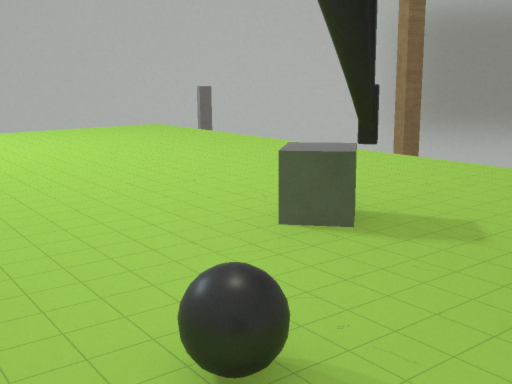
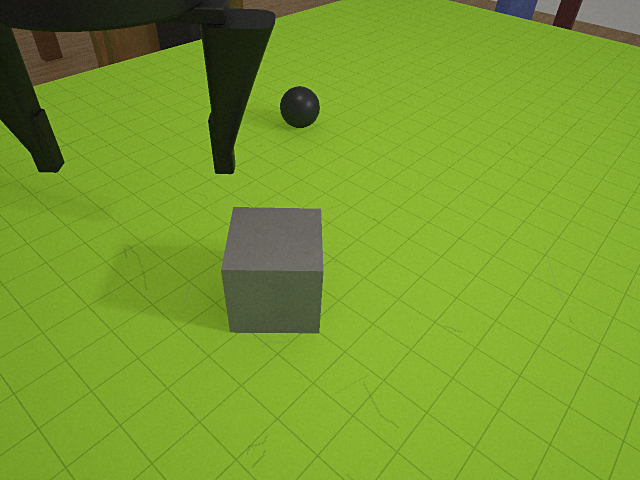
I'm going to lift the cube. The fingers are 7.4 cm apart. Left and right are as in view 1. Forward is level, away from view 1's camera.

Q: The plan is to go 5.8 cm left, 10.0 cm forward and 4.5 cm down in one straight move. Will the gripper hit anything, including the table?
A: Yes
